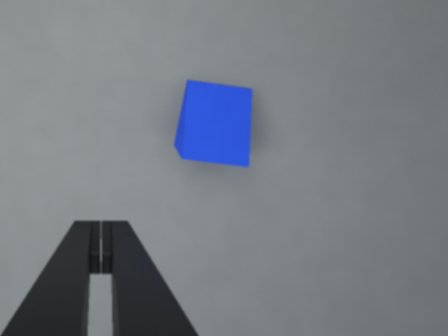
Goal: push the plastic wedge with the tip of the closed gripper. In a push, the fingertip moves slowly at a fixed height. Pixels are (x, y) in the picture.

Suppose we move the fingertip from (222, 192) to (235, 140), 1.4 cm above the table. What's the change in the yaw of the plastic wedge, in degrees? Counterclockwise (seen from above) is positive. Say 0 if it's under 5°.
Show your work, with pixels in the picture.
In the picture, it goes mostly up.
The center of mass is at (213, 129).
The push's line passes right of the center of mass.
Pushing up, right of the center of mass, turns it counterclockwise.
Answer: 23
